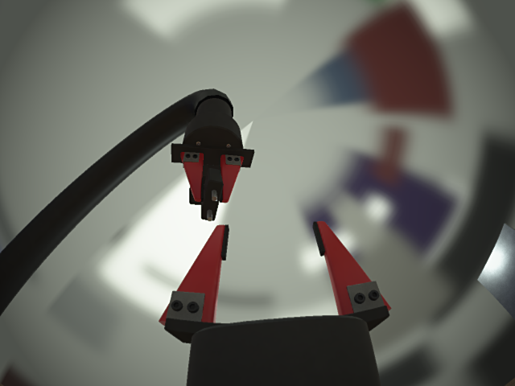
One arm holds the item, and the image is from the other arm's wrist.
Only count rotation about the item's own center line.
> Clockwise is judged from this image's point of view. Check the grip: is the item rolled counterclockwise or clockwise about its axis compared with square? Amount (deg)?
clockwise, 8°
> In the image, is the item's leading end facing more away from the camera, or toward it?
toward
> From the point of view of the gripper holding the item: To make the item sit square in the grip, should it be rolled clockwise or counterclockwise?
clockwise
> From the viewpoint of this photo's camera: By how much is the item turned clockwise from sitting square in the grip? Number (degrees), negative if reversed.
8
